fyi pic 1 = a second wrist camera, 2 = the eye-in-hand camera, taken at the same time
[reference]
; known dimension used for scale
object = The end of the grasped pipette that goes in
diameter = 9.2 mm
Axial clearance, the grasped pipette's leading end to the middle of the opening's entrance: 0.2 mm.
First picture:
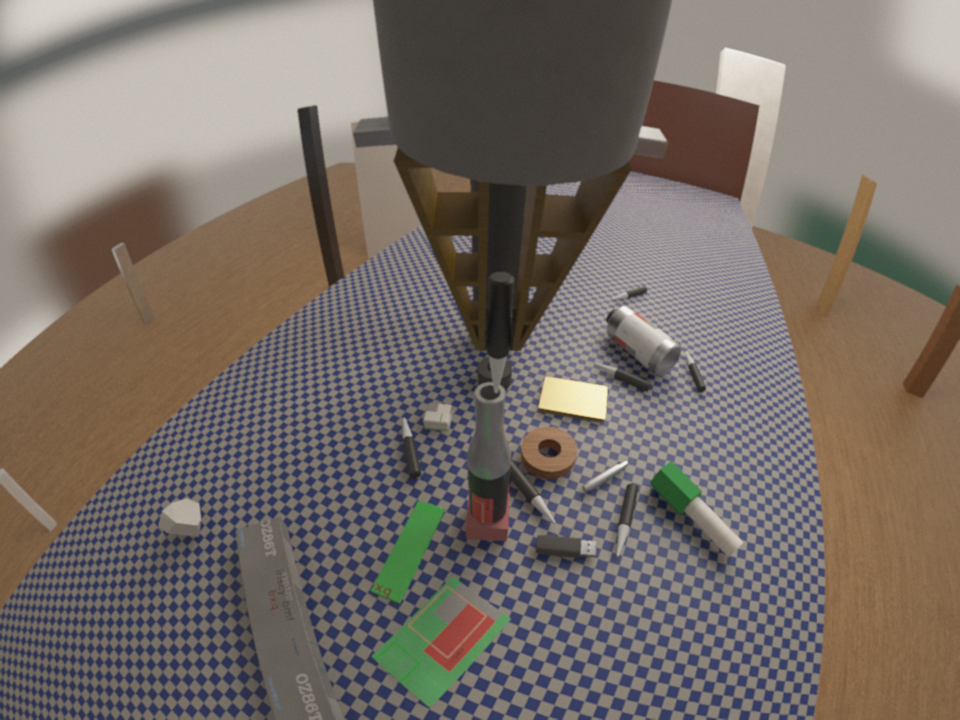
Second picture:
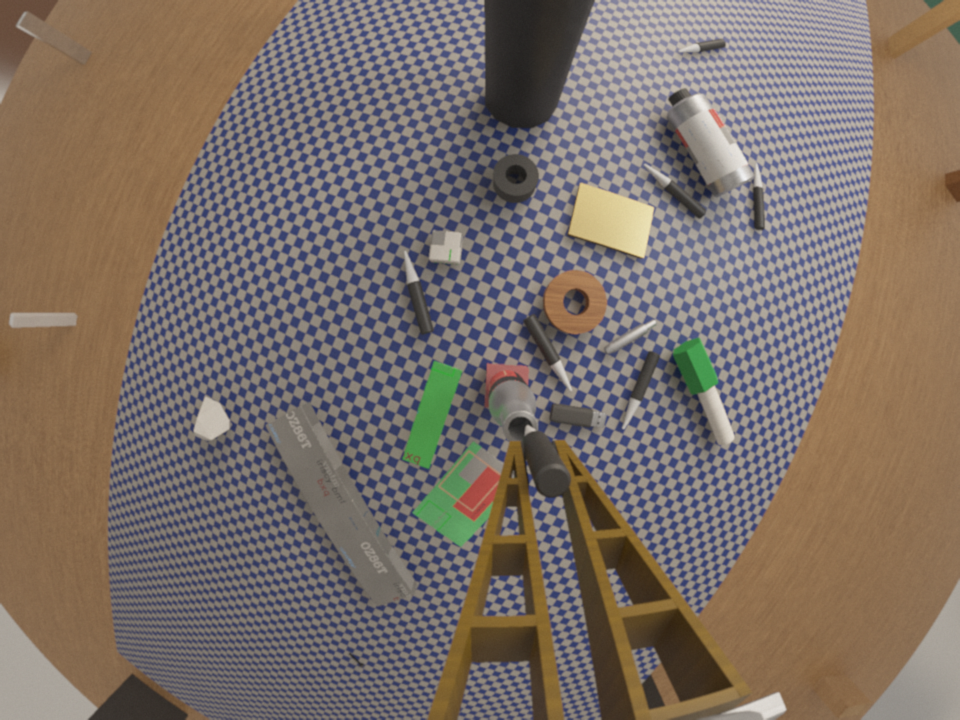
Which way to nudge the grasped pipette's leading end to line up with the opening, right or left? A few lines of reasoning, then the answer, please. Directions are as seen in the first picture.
Tip at (496, 391), opening at (490, 392)
Gap along the axis ≈ 0.2 mm
Pushed straight in, it lands at (496, 391)
Its miss has a component of 6.1 px right
Scale that way ≈ 1.89 px/mm
Offset = 6.1 / 1.89 = 3.2 mm
Answer: Left

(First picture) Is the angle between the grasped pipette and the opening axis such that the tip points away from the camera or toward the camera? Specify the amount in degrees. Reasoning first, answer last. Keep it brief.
If it were straight, the grasped pipette would be seen about 46° from end-on
It's seen about 46° from end-on
Its rear end leans 46 - 46 = 0°
Answer: 0°
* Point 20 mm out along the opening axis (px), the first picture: (490, 363)
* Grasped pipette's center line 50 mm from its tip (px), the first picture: (499, 312)
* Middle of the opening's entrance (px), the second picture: (520, 428)
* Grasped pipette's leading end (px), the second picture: (527, 427)
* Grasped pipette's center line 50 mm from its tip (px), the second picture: (544, 462)
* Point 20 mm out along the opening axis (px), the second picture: (524, 440)
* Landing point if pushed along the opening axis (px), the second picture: (527, 427)
